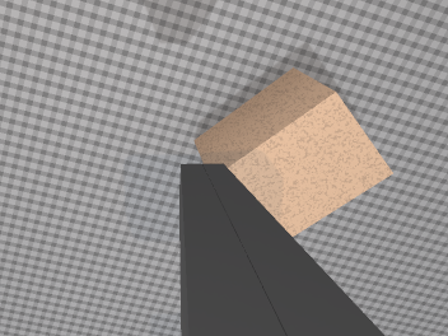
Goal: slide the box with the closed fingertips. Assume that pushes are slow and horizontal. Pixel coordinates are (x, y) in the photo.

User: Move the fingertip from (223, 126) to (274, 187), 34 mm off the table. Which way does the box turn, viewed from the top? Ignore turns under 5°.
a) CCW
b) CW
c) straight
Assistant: a
